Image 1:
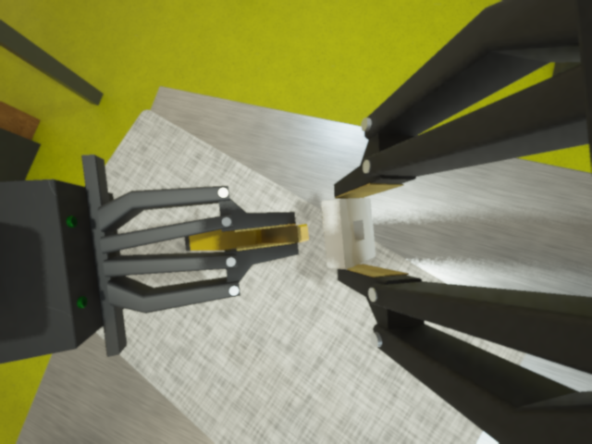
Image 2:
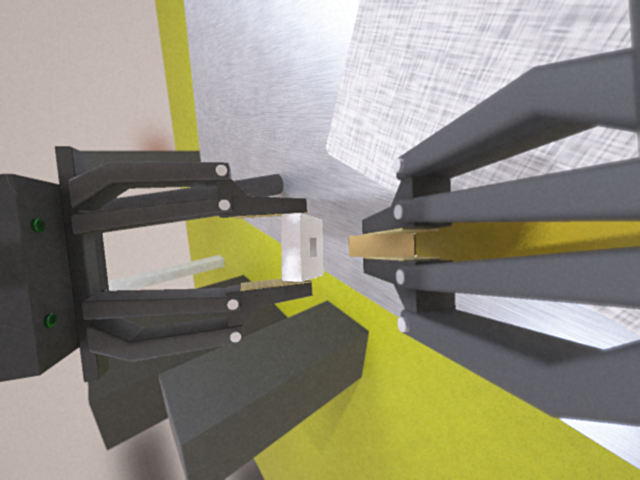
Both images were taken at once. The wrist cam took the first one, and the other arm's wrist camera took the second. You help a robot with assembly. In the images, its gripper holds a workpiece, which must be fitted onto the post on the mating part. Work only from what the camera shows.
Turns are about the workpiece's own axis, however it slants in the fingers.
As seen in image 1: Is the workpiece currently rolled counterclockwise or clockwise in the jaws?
counterclockwise

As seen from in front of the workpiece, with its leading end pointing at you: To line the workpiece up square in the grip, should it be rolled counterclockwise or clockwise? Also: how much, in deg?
counterclockwise, 6°

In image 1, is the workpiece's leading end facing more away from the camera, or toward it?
away

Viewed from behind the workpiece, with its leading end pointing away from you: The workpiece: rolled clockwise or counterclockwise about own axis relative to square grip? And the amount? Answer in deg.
counterclockwise, 6°
